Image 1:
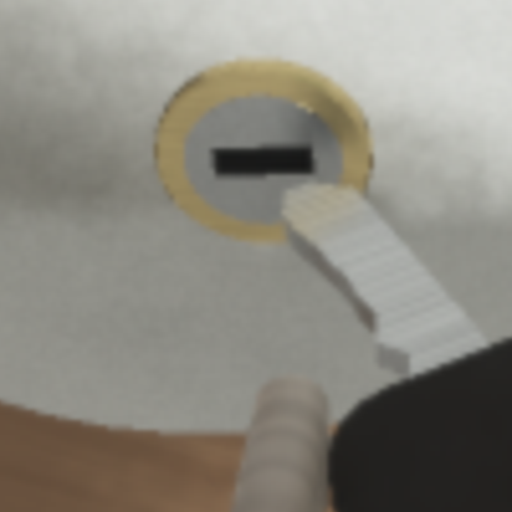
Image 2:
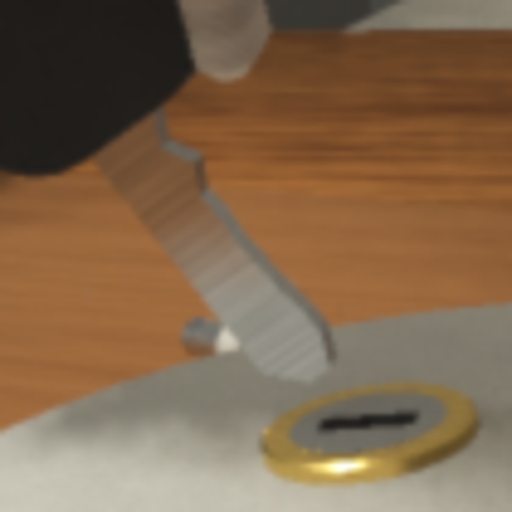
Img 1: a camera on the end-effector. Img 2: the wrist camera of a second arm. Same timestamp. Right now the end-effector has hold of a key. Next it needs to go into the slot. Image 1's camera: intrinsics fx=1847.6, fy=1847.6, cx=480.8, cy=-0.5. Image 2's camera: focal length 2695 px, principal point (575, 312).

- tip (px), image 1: (298, 199)
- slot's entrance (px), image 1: (263, 160)
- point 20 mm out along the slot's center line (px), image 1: (240, 304)
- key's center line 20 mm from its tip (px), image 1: (399, 323)
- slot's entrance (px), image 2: (367, 422)
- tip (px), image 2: (322, 369)
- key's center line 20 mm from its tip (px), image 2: (187, 198)
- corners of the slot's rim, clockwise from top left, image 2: (323, 419), (420, 411), (413, 425), (315, 432)
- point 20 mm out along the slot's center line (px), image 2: (333, 216)
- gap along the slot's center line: 5 mm
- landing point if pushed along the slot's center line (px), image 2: (331, 422)
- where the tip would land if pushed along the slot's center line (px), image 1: (302, 163)
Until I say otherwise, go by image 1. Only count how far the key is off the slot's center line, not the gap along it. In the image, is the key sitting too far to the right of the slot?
Yes
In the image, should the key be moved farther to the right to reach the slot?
No
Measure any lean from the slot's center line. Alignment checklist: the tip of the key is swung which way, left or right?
left
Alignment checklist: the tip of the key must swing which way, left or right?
right
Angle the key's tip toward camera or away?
toward
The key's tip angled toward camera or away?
away
